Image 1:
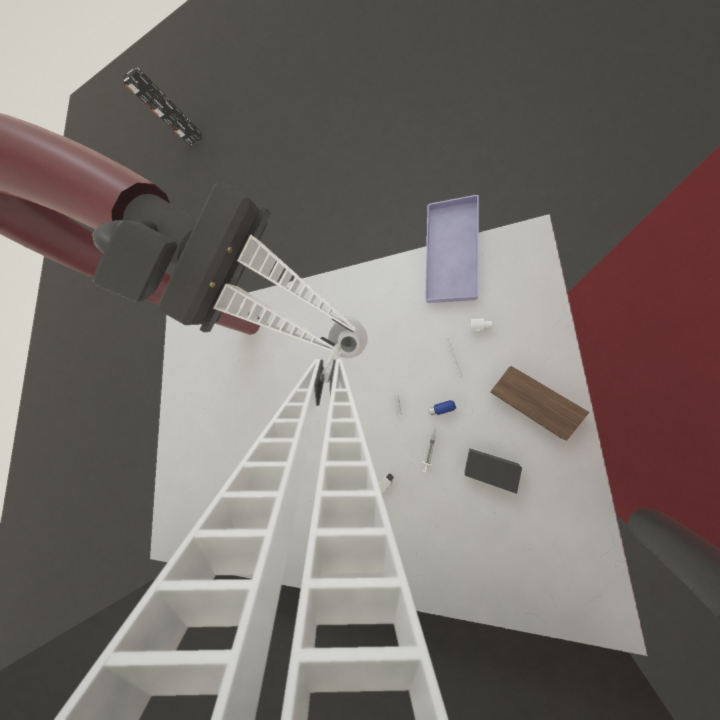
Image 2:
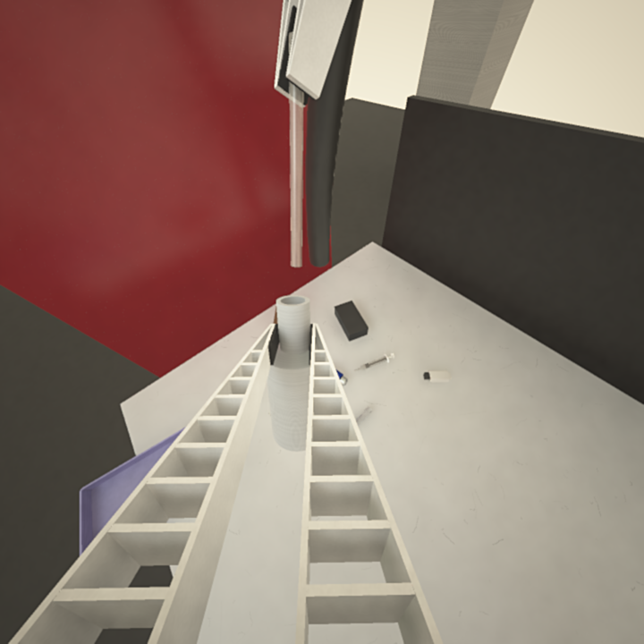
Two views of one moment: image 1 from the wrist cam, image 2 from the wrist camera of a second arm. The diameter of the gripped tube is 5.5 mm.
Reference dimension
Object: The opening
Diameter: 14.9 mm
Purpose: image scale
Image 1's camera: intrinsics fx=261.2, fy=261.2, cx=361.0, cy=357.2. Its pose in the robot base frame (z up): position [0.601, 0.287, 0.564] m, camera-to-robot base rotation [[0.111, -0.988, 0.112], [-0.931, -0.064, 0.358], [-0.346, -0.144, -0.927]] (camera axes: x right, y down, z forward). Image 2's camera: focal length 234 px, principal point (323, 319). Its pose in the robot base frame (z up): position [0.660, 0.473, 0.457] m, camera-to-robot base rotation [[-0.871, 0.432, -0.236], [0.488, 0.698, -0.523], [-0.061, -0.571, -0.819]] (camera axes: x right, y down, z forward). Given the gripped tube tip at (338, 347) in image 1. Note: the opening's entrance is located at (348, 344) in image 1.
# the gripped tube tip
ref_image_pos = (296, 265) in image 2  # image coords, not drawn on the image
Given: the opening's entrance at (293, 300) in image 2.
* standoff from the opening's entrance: 0.022 m
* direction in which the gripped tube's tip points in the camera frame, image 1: [-0.01, -0.22, 0.97]
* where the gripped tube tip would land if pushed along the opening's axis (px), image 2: (298, 305)
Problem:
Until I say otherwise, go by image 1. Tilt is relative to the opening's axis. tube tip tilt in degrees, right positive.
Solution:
3
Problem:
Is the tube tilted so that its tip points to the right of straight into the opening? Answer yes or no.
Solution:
yes
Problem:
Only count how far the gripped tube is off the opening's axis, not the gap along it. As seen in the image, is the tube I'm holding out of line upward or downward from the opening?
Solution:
upward
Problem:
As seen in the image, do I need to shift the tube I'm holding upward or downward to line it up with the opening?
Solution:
downward
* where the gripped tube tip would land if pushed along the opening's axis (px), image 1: (338, 343)
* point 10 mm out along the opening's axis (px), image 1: (348, 346)
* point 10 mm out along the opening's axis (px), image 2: (292, 283)
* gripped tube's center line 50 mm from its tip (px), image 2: (296, 149)
